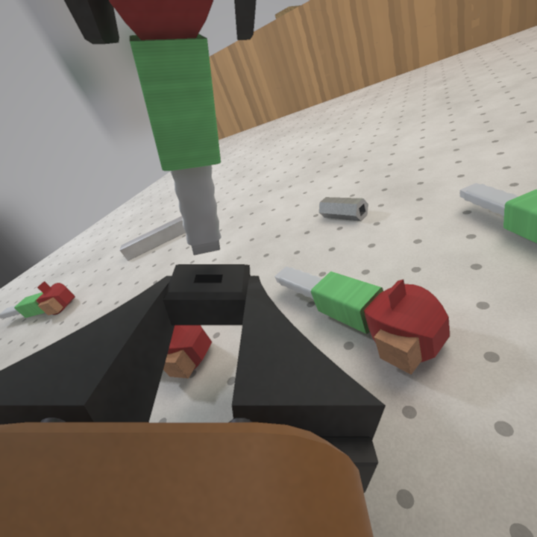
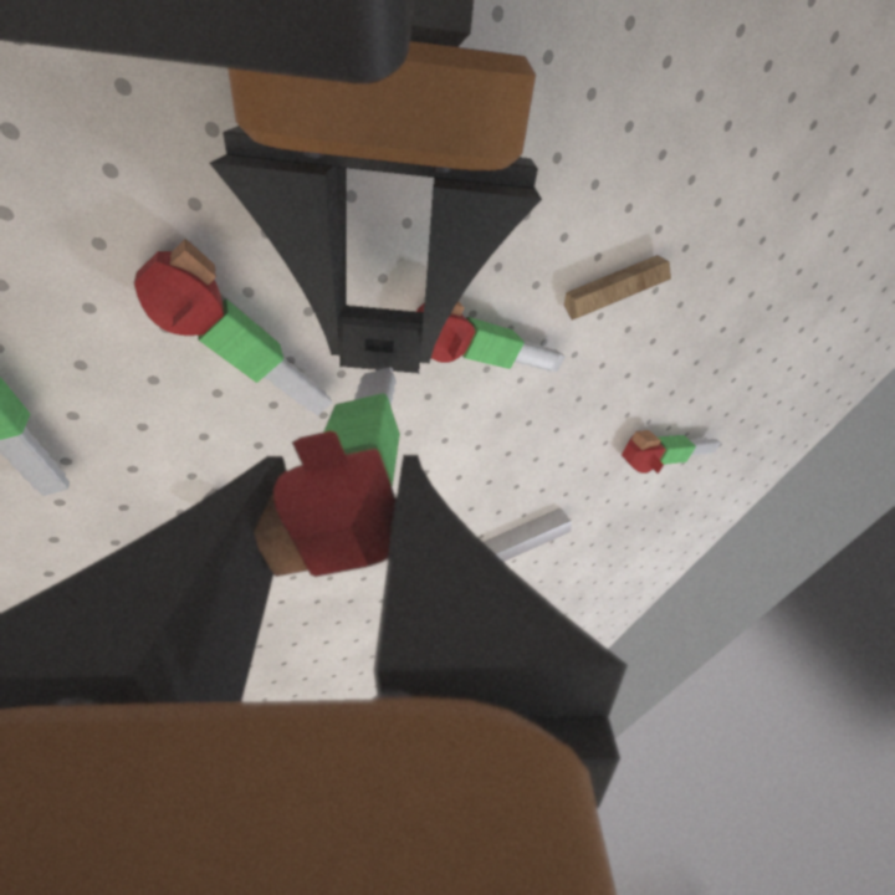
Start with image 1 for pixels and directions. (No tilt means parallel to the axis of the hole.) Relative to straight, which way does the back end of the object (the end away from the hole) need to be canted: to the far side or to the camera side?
Far side
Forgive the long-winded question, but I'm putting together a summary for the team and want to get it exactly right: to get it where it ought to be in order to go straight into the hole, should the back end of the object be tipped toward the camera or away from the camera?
Away
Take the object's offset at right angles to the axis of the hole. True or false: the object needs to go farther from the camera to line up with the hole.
False
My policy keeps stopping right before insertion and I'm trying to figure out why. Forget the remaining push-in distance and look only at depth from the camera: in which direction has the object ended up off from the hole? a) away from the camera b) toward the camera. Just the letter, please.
a
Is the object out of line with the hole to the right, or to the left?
right
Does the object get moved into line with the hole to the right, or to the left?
left
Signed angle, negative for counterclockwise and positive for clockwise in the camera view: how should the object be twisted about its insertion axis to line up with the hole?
19°
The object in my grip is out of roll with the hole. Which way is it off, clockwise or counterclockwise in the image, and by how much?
Counterclockwise, by 19°.
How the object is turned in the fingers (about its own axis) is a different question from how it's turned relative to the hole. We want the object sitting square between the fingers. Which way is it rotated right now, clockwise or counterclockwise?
Right now it's rotated counterclockwise, by 13°.
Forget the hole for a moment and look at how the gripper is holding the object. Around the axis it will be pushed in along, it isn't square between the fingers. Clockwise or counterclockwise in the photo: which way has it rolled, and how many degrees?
counterclockwise, 13 degrees
